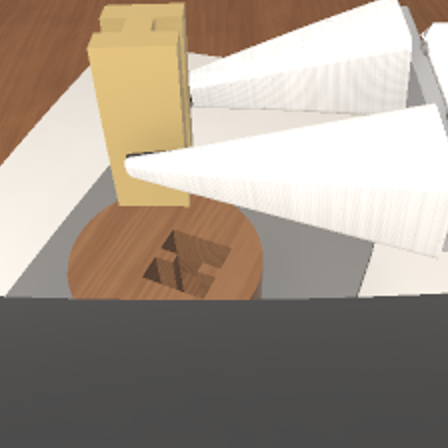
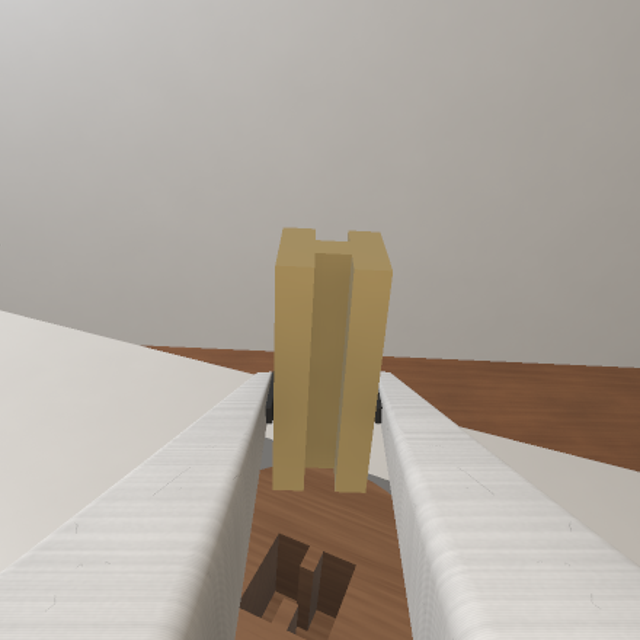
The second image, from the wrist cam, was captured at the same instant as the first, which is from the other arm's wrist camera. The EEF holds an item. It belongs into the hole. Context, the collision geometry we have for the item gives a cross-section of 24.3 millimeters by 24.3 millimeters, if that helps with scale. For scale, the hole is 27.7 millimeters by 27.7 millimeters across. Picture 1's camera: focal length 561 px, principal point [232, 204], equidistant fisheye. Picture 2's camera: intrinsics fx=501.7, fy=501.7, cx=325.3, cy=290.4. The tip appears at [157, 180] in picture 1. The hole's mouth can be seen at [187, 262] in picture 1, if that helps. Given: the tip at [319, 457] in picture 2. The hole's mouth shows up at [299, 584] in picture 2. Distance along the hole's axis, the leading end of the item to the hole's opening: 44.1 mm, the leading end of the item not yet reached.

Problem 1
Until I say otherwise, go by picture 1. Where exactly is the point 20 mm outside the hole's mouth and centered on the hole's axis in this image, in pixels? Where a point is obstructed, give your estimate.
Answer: [183, 230]

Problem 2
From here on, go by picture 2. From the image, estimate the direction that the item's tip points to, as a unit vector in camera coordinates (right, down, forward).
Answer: [-0.06, 0.90, 0.44]

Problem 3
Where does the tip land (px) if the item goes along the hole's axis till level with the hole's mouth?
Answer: [308, 564]

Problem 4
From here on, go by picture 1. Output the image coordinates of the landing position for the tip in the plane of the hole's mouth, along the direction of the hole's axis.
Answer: [171, 257]

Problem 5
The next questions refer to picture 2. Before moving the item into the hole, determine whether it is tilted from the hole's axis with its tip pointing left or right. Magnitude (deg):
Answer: 2° right

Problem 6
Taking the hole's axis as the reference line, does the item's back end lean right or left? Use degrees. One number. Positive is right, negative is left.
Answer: -2

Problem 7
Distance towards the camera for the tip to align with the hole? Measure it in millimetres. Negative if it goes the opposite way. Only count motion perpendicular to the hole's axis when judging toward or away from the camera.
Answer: 7.2

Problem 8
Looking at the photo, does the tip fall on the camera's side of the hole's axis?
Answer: No

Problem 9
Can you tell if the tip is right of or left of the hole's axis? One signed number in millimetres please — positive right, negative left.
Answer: 2.2

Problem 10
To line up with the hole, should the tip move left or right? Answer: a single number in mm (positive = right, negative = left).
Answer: -2.2

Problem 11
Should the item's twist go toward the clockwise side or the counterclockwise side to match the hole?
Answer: clockwise

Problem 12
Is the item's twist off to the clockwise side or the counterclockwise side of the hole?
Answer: counterclockwise

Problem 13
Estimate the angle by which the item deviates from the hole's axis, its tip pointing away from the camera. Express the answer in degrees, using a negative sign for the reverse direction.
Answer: 2

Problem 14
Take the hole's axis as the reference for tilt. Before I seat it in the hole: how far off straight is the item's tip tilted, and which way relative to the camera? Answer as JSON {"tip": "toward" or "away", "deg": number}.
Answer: {"tip": "away", "deg": 2}

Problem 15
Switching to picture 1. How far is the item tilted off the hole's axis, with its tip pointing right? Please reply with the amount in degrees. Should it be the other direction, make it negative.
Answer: -1
